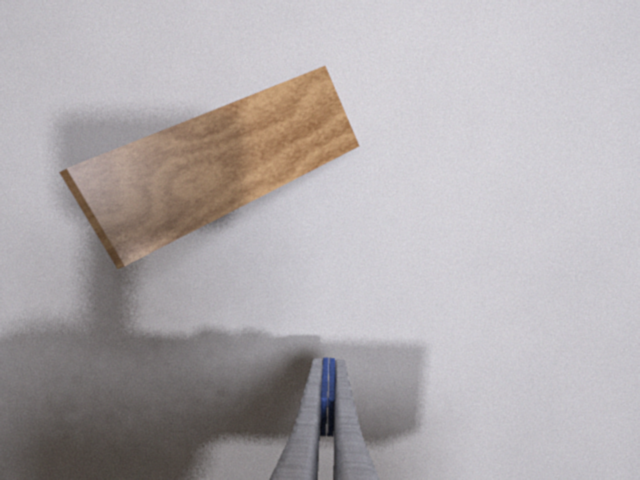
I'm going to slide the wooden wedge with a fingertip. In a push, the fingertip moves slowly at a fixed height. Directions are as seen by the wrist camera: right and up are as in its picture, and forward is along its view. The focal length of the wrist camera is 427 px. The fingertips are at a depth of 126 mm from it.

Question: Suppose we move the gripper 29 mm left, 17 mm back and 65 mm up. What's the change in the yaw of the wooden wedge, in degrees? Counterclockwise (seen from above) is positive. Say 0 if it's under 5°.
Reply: 40

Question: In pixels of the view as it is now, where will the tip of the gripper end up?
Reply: (215, 140)
